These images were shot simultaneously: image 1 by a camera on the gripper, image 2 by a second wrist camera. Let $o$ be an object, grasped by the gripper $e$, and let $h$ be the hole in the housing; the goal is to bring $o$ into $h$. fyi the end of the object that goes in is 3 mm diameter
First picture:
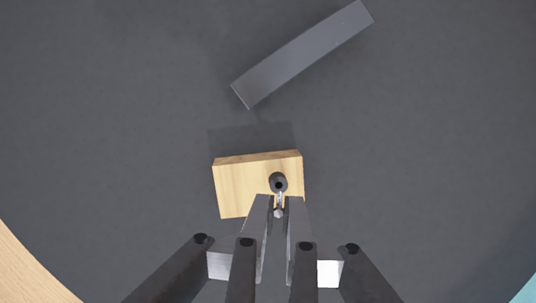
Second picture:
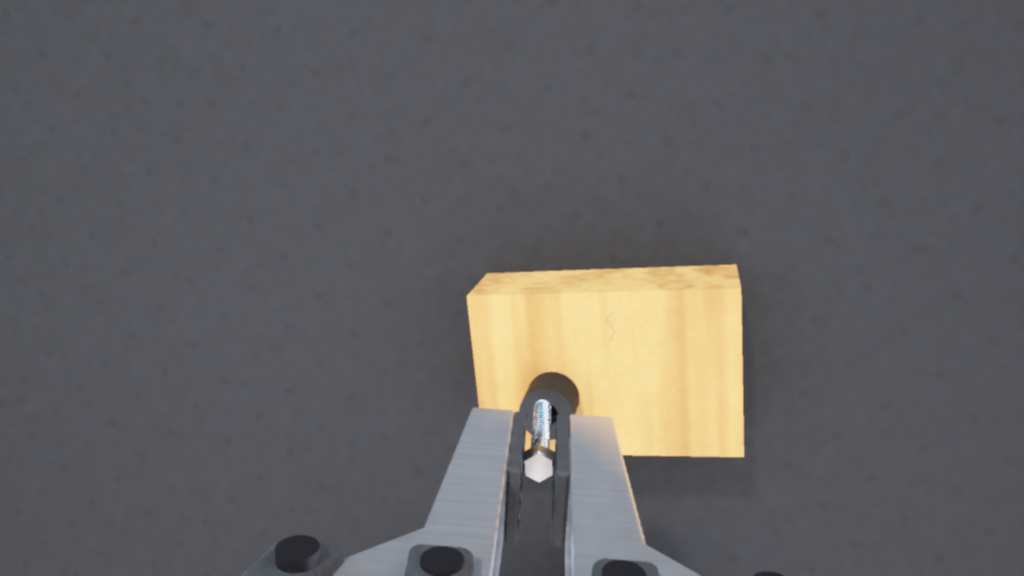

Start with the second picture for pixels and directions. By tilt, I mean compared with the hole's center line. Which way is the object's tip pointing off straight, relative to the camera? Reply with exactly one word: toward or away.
away
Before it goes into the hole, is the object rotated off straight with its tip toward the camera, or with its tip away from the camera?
It's rotated with its tip away from the camera.
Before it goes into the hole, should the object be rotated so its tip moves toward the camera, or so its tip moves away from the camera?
It should be rotated so its tip moves toward the camera.
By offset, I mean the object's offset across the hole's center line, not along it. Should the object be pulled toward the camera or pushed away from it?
pushed
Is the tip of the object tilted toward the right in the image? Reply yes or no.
no
